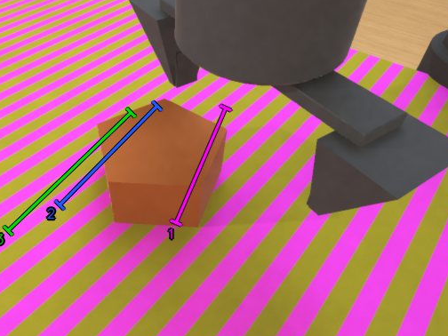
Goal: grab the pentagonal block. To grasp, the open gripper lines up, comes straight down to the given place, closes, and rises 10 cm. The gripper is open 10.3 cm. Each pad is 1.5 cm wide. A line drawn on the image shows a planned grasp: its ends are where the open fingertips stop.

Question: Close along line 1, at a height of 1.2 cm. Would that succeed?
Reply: Yes
